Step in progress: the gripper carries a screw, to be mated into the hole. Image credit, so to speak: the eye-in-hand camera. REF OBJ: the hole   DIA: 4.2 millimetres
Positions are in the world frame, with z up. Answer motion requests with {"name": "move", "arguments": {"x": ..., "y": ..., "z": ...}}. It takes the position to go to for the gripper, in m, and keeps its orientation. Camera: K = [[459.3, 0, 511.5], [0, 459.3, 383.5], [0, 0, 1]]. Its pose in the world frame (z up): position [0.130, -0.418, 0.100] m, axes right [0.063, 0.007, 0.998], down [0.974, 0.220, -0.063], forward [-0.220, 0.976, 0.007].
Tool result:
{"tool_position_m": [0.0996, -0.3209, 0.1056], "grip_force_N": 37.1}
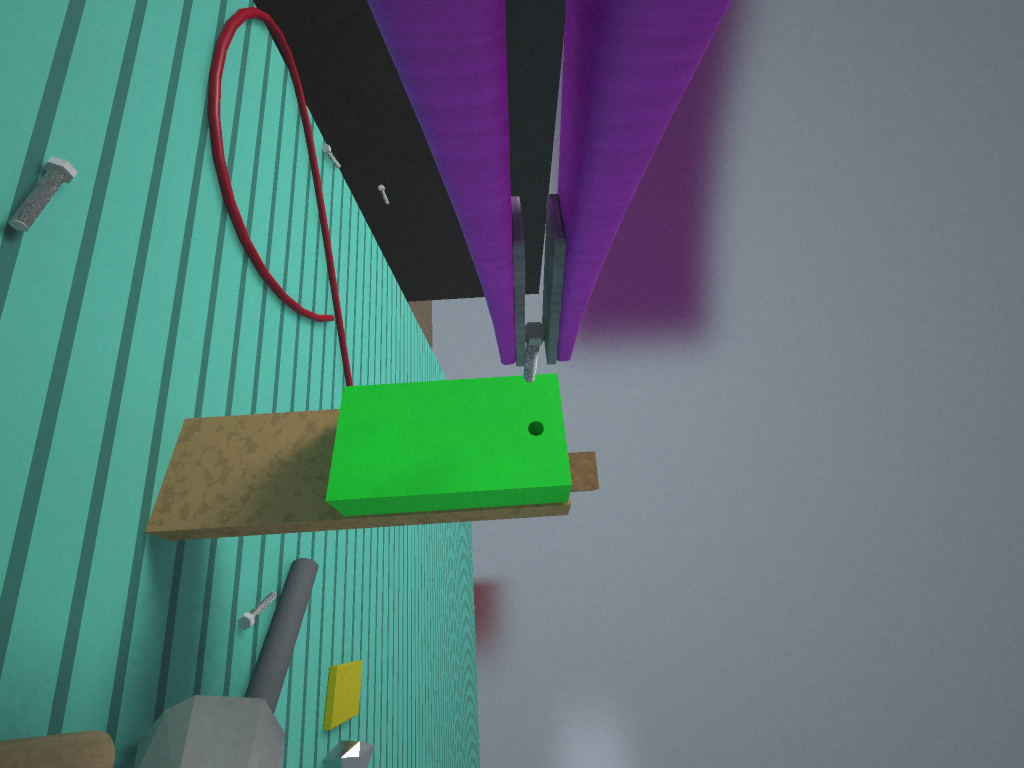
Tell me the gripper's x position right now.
0.0996
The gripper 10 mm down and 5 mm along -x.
{"name": "move", "arguments": {"x": 0.0946, "y": -0.3209, "z": 0.0956}}
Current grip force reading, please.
37.1 N
